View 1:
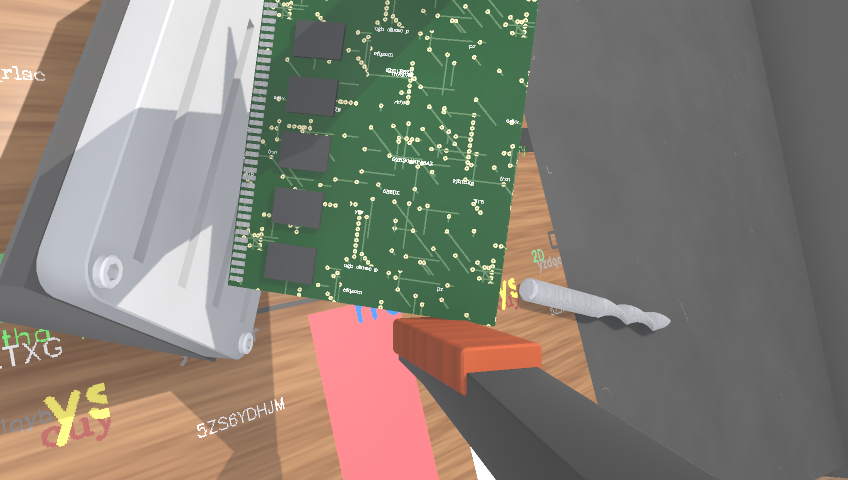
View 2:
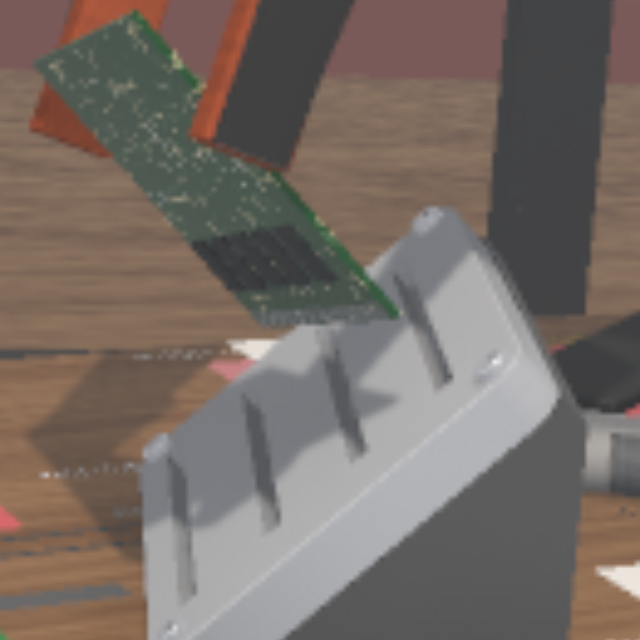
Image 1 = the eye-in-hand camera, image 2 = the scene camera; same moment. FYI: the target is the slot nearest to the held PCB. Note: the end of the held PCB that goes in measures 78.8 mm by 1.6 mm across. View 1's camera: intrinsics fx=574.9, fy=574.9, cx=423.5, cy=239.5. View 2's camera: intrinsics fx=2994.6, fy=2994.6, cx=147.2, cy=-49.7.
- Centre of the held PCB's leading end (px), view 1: [248, 132]
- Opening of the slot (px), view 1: [220, 142]
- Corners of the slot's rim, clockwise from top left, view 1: [249, 17], [254, 27], [185, 289], [177, 284]
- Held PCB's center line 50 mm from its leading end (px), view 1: [440, 154]
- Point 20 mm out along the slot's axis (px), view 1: [291, 145]
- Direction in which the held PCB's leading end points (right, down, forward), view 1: [-0.98, -0.13, 0.15]
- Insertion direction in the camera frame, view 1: [-0.99, -0.07, 0.13]
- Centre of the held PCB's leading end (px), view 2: [327, 321]
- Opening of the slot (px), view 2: [339, 385]
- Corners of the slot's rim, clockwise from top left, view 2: [315, 329], [329, 317], [367, 451], [350, 465]
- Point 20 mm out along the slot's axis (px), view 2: [267, 306]
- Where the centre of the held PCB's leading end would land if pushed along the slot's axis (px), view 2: [365, 363]
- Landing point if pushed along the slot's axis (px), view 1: [209, 130]
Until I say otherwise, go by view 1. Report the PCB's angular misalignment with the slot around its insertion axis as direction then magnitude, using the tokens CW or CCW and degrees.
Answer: CCW 21
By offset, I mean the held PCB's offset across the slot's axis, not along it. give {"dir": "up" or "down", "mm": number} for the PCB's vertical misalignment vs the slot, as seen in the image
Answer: {"dir": "up", "mm": 2.9}
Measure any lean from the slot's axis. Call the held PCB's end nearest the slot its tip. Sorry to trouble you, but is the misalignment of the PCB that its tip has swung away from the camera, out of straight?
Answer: Yes
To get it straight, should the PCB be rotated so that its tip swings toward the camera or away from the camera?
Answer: Toward the camera
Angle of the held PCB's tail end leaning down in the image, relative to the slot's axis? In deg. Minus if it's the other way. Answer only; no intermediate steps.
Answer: 4
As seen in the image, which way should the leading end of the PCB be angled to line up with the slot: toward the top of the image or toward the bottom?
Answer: bottom
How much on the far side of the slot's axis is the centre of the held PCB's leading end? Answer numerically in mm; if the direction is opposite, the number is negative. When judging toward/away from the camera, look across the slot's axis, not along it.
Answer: -5.5
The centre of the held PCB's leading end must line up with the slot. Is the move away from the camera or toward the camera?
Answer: Away
